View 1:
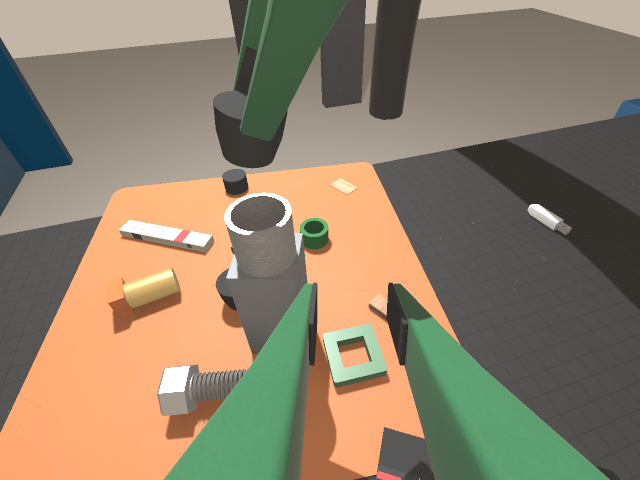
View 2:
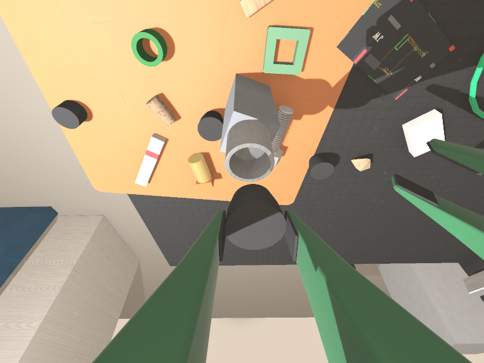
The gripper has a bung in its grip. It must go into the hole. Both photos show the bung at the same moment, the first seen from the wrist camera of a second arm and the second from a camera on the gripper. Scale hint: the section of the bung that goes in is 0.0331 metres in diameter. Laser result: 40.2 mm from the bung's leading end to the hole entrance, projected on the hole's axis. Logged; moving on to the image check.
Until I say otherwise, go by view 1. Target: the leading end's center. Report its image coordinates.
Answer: (248, 154)
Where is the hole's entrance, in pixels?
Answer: (258, 212)
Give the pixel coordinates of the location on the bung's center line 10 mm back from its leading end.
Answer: (249, 137)
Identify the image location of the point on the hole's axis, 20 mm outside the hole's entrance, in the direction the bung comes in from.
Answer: (252, 185)
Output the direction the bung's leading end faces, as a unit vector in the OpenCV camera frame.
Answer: [-0.20, 0.73, 0.65]
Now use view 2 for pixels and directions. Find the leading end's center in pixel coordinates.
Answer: (252, 200)
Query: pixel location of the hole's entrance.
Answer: (249, 164)
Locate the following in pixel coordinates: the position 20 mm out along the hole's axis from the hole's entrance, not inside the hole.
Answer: (250, 181)
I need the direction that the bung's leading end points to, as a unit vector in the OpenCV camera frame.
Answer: [-0.04, -0.52, 0.85]
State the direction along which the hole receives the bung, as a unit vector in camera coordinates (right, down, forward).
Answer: [0.00, -0.69, 0.72]
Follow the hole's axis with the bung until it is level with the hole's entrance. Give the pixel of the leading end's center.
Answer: (250, 163)
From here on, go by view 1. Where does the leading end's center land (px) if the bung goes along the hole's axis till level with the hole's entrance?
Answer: (260, 212)
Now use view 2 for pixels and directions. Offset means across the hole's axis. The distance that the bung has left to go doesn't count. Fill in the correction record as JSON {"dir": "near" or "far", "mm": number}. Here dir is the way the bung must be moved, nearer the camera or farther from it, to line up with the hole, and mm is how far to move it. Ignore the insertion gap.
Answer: {"dir": "far", "mm": 1.2}
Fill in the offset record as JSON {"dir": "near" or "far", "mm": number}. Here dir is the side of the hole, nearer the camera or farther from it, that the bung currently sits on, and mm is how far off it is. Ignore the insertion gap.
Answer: {"dir": "near", "mm": 1.2}
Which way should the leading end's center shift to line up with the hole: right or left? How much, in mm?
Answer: Left, 0.6 mm
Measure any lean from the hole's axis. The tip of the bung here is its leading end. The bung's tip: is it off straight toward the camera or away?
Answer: Away, by 12°.
